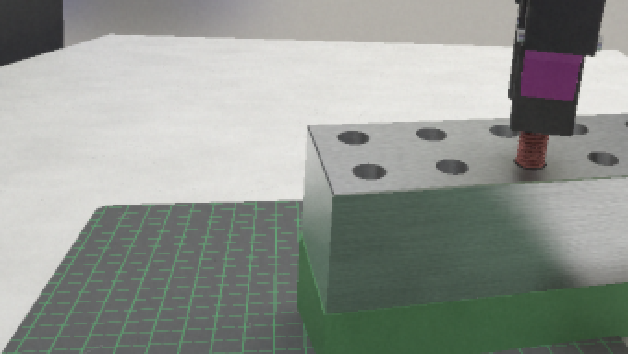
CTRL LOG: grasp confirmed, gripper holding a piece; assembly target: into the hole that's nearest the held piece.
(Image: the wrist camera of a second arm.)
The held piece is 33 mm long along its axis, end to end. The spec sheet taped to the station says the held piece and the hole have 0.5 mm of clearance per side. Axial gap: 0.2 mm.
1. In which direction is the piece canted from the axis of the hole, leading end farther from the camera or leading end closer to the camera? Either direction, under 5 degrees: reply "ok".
ok

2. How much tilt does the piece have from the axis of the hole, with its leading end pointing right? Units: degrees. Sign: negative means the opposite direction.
0

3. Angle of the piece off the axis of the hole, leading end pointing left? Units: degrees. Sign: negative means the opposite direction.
0

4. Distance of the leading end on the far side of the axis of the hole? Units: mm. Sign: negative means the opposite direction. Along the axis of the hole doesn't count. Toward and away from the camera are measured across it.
0.1
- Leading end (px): (530, 162)
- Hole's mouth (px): (530, 162)
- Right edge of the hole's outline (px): (546, 165)
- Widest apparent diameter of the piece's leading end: 29 px
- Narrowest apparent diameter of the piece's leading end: 12 px
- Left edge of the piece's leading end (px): (516, 160)
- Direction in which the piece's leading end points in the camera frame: [-0.11, 0.94, 0.33]
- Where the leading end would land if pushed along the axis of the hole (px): (530, 162)
